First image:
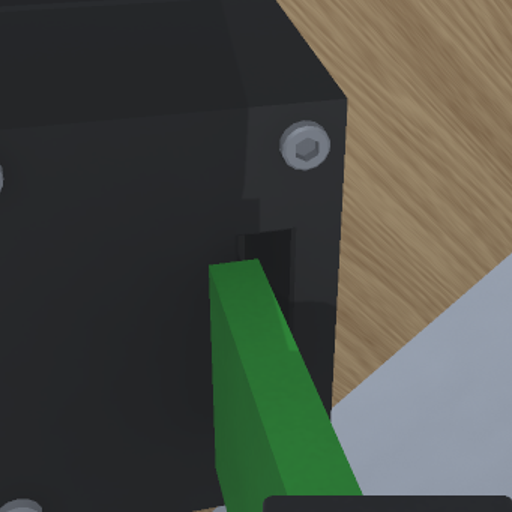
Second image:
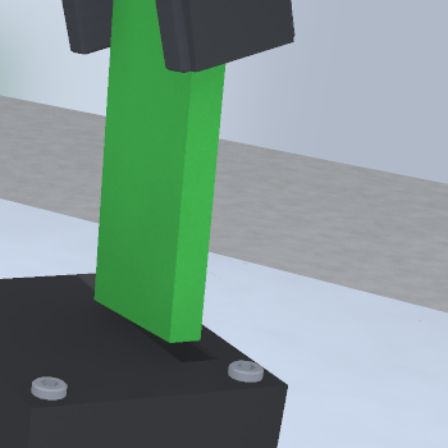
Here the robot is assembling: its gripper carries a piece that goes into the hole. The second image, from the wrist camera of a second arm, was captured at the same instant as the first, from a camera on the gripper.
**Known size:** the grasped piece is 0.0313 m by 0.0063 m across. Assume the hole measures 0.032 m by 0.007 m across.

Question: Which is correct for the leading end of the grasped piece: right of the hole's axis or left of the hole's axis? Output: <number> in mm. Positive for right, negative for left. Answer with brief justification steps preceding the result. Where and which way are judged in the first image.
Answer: Leading end at (235,366), hole at (264,335)
Gap along the axis ≈ 3.0 mm
Pushed straight in, it lands at (231,351)
Its miss has a component of 36.4 px left
Scale that way ≈ 7.5 px/mm
Offset = 36.4 / 7.5 = 4.9 mm
Final answer: -4.9

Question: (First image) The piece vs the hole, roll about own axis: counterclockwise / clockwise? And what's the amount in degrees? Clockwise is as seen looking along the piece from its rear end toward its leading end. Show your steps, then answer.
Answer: Across its leading end, its midline runs from (212,370) to (259,362)
Matched to the hole, that would run from (212,369) to (259,362)
So it's rolled about 0°
Final answer: 0 degrees

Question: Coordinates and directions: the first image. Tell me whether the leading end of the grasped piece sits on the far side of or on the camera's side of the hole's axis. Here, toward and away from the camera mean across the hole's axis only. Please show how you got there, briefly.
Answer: The first image: leading end at (235,366), hole at (264,335)
The second image: leading end at (144,319), hole at (158,329)
Let g be the gap along the axis, d the offset away from the first image's camera, and s the offset to the right in the first image
s ≈ -4.9 mm
In the first image it looks 2.4 mm out along the axis: 0.65 g + 0.76 d + 0.02 s = 2.4
In the second image it looks 1.5 mm out along the axis: 0.94 g - 0.24 d + 0.24 s = 1.5
Solving: g = 3.0 mm, d = 0.7 mm
Final answer: Far side

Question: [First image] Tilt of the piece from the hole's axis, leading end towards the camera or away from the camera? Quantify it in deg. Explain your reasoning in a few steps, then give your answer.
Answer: Leading end at (235,366)
20 mm back along its center line: (270,471)
If it were straight, that would be at (271,483)
The difference has a component of 11.2 px towards the camera
At about 6.3 px/mm, that's 11.2 / 6.3 = 1.8 mm
Its rear end leans asin(1.8 / 20) = 5° that way, so its leading end points away from the camera
Final answer: 5 degrees away
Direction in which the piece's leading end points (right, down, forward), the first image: [-0.25, -0.32, 0.91]
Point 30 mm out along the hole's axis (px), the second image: (178,180)
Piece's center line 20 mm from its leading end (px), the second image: (152,217)
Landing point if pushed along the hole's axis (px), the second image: (142,334)

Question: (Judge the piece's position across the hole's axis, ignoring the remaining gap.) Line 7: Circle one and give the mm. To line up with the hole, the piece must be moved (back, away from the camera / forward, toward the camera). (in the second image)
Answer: Back, away from the camera, 3.9 mm

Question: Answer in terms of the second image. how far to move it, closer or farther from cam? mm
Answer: farther, 3.9 mm
